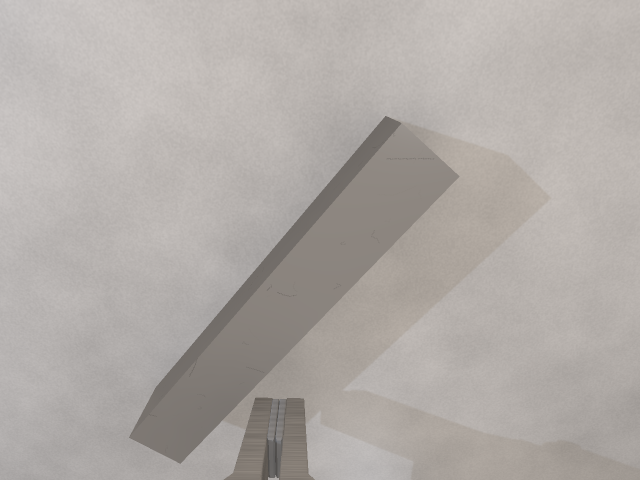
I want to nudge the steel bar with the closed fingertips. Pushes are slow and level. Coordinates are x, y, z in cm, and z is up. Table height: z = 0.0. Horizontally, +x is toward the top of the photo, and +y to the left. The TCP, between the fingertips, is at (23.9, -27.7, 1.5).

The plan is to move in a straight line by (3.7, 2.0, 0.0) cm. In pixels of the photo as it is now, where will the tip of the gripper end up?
(207, 324)

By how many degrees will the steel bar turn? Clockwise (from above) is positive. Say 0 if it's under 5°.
28

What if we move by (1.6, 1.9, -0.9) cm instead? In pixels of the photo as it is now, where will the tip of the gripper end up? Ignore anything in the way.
(226, 362)

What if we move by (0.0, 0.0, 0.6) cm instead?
(278, 432)
